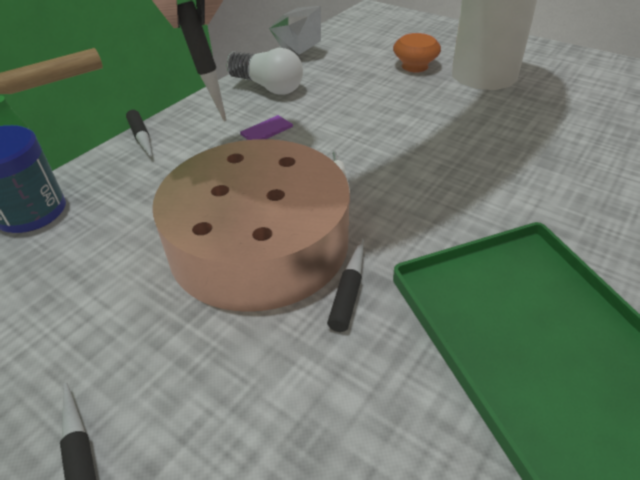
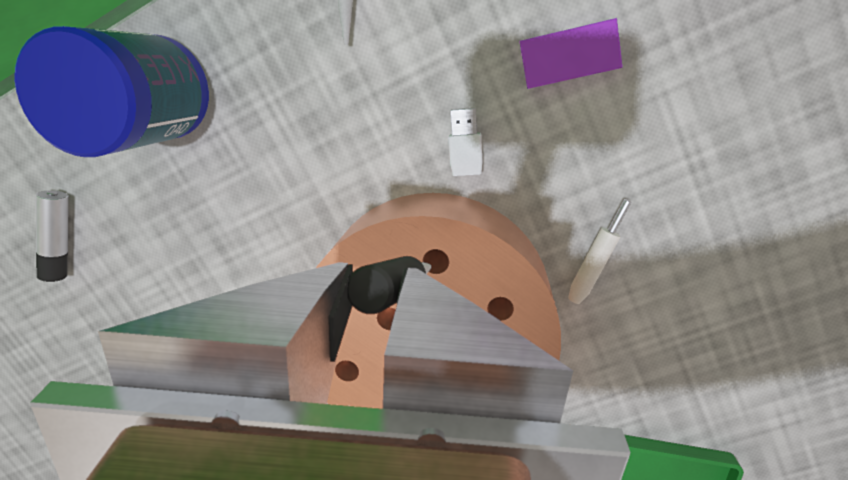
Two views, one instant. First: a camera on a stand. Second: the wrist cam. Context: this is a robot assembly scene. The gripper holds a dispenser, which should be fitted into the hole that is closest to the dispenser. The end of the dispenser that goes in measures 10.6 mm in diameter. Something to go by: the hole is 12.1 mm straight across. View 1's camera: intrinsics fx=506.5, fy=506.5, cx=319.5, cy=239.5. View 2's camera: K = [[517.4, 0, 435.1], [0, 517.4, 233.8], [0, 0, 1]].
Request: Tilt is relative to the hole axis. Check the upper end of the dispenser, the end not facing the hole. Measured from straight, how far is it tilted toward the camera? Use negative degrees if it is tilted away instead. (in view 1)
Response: -15°

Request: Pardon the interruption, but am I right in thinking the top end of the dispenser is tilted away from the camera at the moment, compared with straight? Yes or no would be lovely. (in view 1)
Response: Yes

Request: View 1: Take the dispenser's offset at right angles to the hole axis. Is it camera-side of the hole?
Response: No.

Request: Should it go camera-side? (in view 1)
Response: Yes.

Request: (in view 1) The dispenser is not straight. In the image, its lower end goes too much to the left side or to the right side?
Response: right

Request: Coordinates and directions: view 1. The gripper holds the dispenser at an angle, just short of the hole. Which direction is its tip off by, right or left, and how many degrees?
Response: Right, 10 degrees

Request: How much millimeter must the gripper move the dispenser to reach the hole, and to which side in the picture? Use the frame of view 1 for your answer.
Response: 3 mm to the right

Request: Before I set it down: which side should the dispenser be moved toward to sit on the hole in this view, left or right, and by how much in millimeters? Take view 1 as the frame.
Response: Right, 3 millimeters
